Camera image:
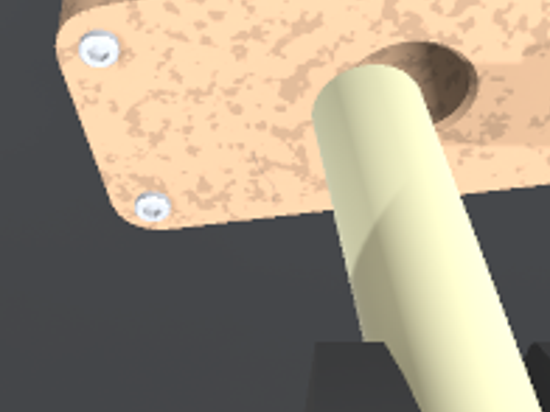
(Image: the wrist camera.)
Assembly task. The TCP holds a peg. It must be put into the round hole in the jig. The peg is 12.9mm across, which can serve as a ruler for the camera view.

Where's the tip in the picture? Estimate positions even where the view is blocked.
(366, 109)
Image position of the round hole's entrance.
(408, 93)
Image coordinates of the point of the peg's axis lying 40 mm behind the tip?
(443, 362)
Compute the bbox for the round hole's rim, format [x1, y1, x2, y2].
[347, 46, 470, 136]
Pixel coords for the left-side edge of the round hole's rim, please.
(348, 103)
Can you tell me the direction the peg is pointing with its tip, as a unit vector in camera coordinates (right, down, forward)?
[0.05, -0.65, 0.76]
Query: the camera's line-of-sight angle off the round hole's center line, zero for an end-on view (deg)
42 degrees
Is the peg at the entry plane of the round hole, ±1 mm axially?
Yes
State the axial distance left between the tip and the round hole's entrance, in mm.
1.0 mm
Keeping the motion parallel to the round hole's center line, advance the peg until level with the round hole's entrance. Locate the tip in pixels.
(365, 104)
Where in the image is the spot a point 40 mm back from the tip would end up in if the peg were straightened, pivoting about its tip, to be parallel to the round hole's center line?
(404, 390)
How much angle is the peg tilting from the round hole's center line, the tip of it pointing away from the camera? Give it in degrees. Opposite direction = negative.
5
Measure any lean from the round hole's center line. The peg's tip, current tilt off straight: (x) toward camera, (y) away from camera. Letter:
y
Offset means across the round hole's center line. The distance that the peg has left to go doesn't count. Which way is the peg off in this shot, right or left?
It's off to the left.
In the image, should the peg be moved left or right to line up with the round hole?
Right
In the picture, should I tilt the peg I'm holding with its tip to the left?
No
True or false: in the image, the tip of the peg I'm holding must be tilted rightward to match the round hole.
True
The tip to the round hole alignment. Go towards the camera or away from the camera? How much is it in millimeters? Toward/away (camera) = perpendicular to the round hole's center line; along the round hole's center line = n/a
Towards, 0.6 mm
